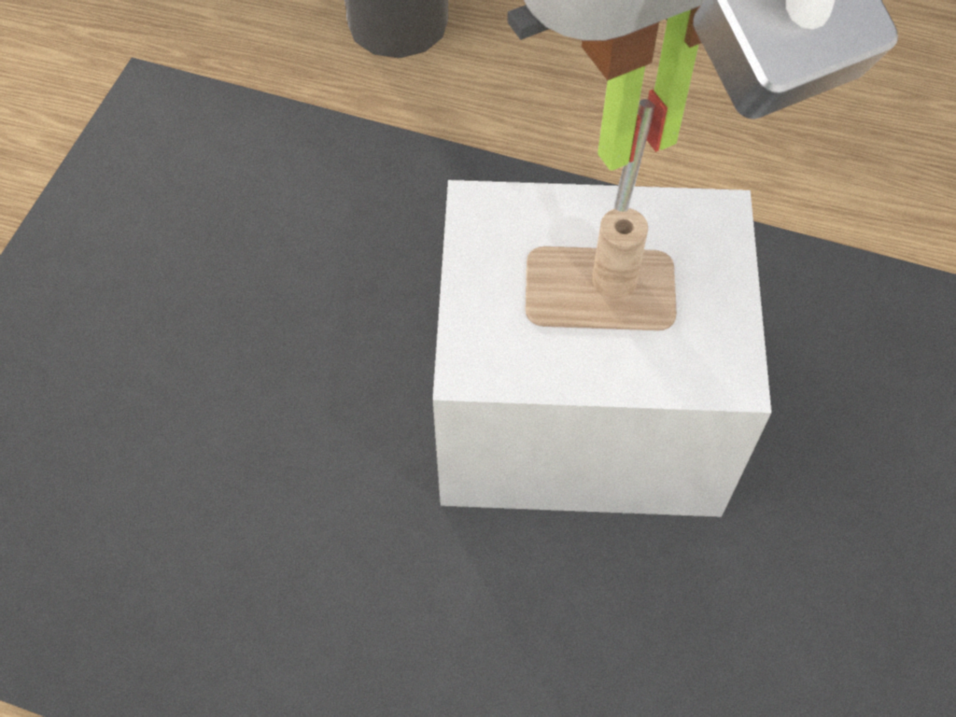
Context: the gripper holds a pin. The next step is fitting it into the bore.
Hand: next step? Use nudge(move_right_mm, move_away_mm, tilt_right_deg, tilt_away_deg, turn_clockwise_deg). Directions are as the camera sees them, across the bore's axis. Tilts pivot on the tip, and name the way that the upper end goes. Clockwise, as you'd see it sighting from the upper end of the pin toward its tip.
nudge(3.0, -2.7, -4, -17, 0)
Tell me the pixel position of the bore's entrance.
(624, 225)
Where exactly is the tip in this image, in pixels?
(621, 207)
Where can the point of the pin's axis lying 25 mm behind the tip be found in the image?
(633, 160)
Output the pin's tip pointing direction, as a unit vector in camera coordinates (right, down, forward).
[-0.12, 0.72, 0.69]
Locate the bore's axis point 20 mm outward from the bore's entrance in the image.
(629, 198)
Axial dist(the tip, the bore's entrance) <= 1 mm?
No
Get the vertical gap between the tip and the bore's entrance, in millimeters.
9.8
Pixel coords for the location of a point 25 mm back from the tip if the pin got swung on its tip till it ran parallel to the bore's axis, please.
(627, 171)
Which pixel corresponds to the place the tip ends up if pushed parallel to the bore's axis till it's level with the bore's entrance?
(618, 220)
